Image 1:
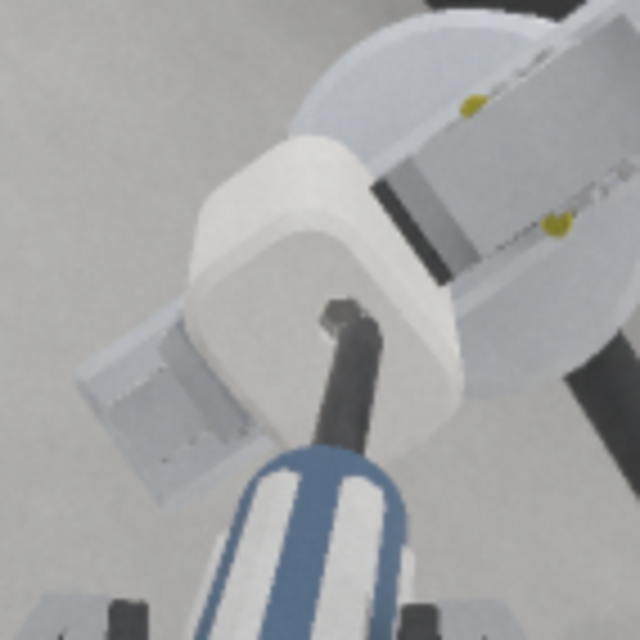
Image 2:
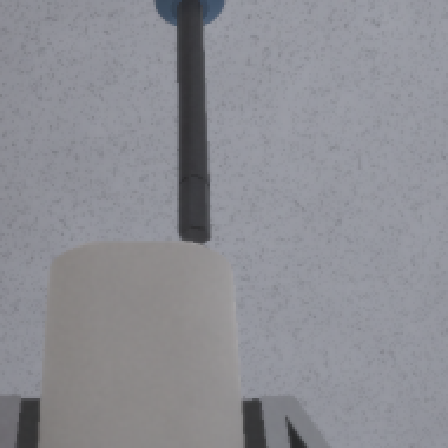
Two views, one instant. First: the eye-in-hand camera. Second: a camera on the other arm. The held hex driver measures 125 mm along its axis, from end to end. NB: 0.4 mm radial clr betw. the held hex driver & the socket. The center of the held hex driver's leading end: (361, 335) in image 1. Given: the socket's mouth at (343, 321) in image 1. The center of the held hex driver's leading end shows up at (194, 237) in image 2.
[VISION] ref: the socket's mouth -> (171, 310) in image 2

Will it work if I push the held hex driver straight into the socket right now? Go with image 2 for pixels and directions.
No. Swing the held hex driver's back end 9 deg toward the viewer, pivoting on its tip. Roll it 18 deg anticlockwise, as seen from its back end. Shift the held hex driver 3.3 mm to the left and 1.9 mm toward the viewer. Then push it straight in.
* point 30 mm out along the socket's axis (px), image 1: (346, 439)
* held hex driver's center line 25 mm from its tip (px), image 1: (347, 404)
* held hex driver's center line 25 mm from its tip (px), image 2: (192, 119)
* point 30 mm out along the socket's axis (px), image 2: (167, 132)
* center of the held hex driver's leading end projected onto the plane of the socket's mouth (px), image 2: (198, 317)
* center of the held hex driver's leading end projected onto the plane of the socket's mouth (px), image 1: (359, 290)
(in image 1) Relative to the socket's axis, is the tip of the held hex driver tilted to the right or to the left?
right
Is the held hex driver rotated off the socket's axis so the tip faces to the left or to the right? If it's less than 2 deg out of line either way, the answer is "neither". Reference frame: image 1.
right
